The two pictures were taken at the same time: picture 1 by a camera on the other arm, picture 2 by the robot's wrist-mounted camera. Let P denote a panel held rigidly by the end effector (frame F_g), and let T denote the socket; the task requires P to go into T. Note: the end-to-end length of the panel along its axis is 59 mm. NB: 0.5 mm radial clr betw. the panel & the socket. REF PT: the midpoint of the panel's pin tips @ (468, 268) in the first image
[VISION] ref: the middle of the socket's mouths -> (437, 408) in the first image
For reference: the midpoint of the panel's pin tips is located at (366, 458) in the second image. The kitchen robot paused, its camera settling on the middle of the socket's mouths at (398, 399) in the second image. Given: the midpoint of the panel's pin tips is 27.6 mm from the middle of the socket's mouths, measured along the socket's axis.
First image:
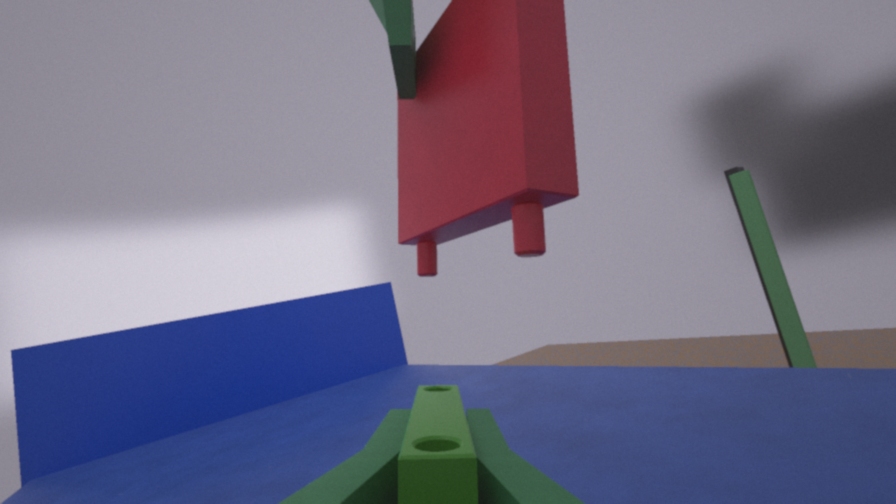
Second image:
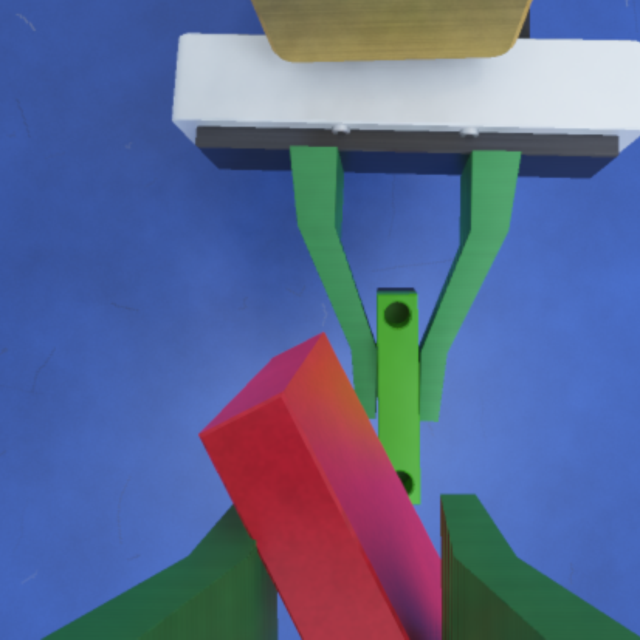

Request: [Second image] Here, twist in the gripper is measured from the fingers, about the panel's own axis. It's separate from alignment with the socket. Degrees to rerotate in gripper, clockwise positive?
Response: +26.4°
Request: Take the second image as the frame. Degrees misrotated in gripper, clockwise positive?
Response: -26.4°
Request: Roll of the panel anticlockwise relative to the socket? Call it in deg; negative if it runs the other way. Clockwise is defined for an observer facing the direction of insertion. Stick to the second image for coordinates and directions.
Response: +26.4
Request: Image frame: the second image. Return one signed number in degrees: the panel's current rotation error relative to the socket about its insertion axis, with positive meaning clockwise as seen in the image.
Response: -26.4
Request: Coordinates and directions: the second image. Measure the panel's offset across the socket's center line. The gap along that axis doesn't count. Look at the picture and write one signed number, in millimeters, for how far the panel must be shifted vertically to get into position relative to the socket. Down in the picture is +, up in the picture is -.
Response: -5.2 mm
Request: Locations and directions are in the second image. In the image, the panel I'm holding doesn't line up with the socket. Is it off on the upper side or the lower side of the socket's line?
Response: lower
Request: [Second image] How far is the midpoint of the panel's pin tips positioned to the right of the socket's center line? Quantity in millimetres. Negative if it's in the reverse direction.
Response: -7.1
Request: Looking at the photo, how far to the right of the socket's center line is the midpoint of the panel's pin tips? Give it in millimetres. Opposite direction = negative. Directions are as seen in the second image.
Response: -7.1
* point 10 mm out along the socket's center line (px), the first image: (436, 355)
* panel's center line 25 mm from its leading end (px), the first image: (464, 157)
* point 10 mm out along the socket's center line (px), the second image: (399, 410)
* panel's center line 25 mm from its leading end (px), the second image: (362, 509)
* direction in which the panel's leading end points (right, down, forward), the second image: [0.03, 0.01, 1.00]
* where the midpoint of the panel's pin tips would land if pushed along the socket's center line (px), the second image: (369, 420)
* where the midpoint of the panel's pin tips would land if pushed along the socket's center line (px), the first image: (472, 402)
